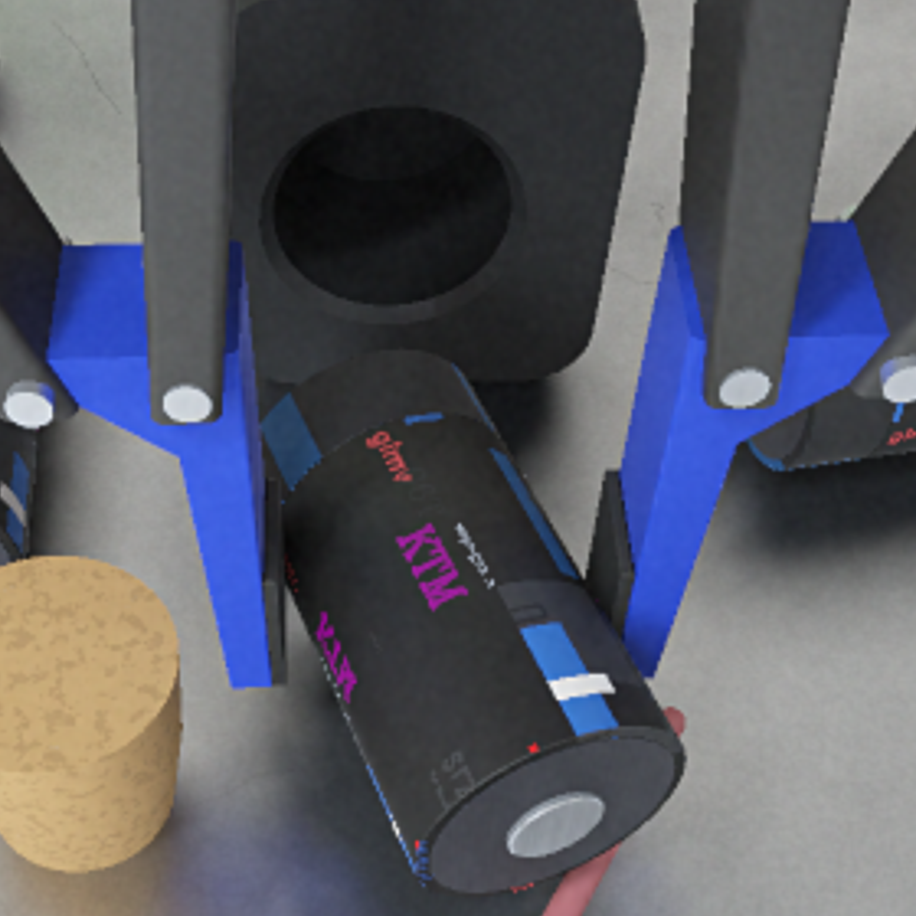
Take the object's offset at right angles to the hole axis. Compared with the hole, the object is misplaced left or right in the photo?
Left
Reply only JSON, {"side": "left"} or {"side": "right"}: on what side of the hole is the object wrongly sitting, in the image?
{"side": "left"}
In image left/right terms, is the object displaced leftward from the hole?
Yes
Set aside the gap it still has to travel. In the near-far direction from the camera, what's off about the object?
It's too far from the camera.
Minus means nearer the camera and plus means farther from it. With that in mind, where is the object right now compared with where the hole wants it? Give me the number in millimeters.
+4 mm
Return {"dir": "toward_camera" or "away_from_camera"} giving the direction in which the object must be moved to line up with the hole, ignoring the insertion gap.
{"dir": "toward_camera"}
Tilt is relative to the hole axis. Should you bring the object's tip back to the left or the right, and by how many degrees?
The right, 19.7°
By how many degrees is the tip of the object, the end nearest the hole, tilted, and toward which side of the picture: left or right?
19.7° to the left
